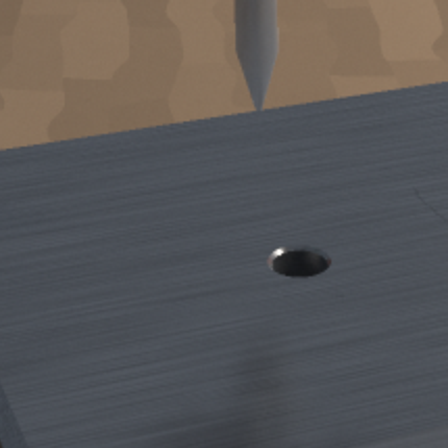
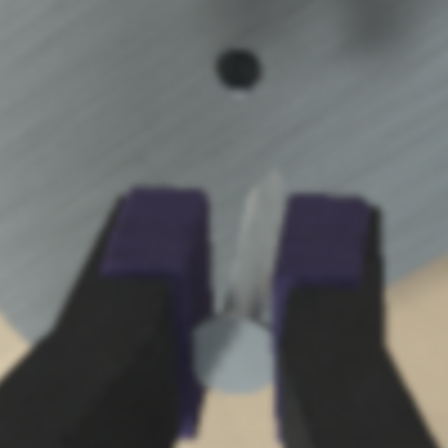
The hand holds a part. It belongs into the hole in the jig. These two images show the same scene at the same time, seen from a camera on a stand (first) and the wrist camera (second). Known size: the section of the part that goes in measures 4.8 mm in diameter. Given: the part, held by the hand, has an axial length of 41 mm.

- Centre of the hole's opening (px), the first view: (299, 261)
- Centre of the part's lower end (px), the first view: (258, 109)
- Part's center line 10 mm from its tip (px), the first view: (256, 27)
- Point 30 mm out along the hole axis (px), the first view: (296, 17)
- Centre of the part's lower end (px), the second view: (274, 171)
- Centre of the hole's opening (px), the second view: (238, 71)
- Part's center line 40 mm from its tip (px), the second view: (235, 349)
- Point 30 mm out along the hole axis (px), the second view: (206, 180)
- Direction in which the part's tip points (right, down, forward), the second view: [-0.01, -0.47, 0.88]
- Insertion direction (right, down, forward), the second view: [-0.01, -0.48, 0.88]
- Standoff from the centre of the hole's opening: 15.4 mm
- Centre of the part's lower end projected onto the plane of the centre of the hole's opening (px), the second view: (287, 116)
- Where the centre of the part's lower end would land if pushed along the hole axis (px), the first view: (261, 227)
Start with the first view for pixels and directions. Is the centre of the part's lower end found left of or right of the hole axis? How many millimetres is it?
Left, 4.4 mm
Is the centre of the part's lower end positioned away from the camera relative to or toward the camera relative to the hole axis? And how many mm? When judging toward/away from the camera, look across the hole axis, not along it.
Away, 8.3 mm
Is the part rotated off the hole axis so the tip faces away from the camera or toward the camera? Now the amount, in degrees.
0°
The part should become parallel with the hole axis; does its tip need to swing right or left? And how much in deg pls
0°
